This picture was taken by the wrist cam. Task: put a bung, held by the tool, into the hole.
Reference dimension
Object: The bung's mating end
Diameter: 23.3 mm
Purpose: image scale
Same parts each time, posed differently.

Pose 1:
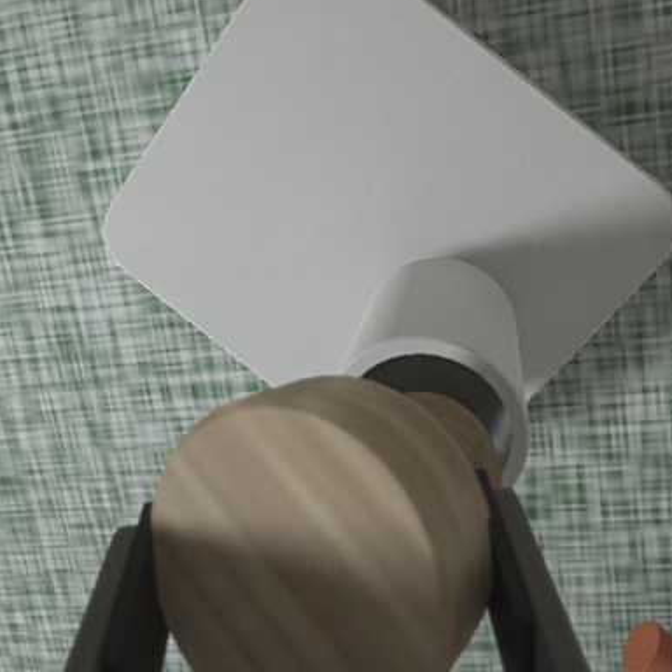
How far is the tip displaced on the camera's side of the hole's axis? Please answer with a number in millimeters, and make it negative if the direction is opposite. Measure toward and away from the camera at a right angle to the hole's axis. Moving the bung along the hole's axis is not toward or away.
-2
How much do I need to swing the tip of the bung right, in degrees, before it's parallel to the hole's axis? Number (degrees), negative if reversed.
-18
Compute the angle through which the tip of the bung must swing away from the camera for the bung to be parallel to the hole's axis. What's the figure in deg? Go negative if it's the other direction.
-11
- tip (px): [426, 468]
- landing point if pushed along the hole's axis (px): [428, 451]

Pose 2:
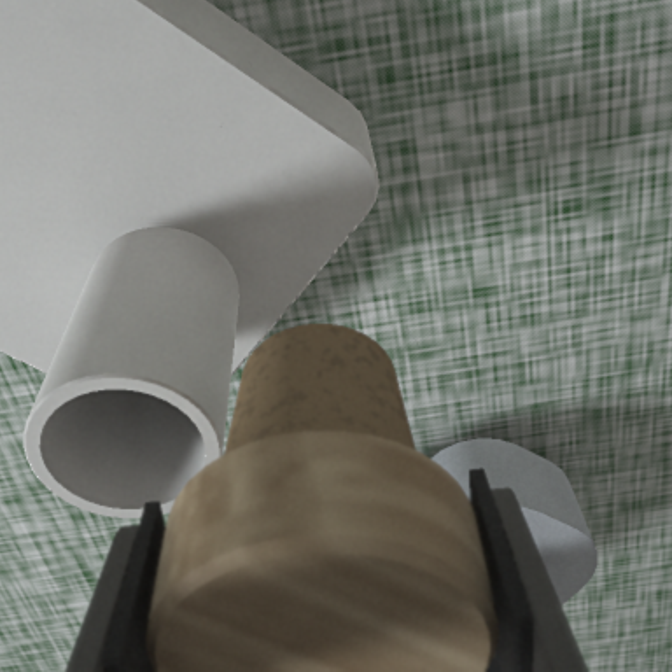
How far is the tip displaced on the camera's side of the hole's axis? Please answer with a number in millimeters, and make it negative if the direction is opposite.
21
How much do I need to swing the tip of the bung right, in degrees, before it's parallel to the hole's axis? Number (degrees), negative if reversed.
-1
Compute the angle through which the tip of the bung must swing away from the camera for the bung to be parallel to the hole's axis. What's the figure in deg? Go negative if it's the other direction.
2
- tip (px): [319, 385]
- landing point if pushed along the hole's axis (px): [317, 359]

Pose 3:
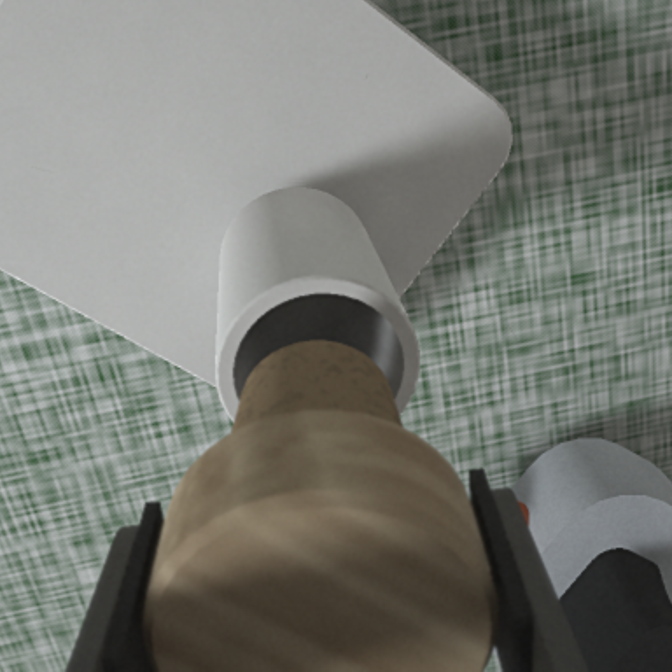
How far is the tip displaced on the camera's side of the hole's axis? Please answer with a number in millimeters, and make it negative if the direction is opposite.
-2
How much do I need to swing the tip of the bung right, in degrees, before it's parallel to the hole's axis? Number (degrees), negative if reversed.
-5
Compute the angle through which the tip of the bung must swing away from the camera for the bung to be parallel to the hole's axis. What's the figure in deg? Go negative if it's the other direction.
1
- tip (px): [316, 407]
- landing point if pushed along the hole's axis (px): [313, 388]
